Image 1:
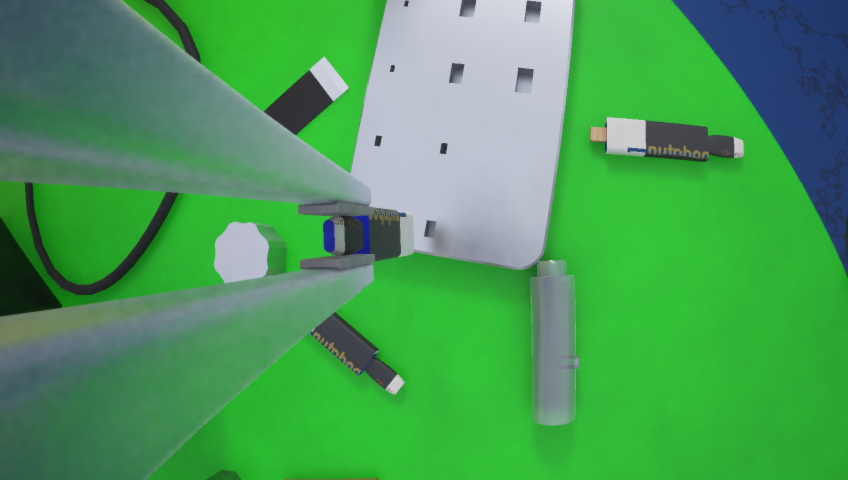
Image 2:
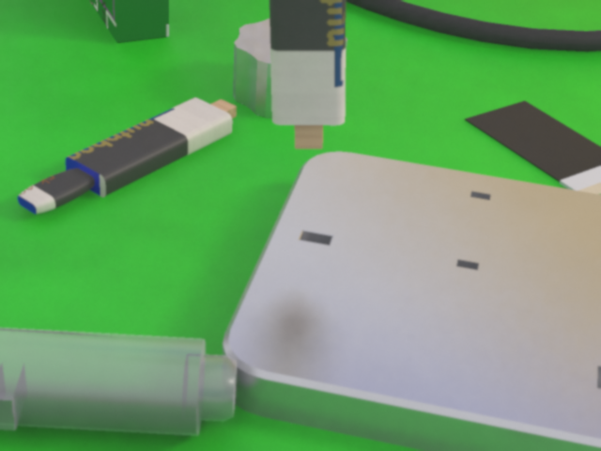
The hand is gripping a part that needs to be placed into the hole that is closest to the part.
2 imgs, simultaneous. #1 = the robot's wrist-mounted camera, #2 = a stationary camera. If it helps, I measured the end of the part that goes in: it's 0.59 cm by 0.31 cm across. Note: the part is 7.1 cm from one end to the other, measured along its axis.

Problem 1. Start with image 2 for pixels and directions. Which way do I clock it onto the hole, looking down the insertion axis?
Clockwise

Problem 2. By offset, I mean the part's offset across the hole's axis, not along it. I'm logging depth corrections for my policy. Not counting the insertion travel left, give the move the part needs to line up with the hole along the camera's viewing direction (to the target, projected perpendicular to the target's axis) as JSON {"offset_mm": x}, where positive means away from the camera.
{"offset_mm": -2.7}

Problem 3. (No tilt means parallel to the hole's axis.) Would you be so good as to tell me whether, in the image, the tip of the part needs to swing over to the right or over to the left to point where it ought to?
It needs to swing 4° over to the left.

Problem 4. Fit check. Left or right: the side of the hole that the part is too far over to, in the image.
Left

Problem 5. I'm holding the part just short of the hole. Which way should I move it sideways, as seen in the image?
Right.
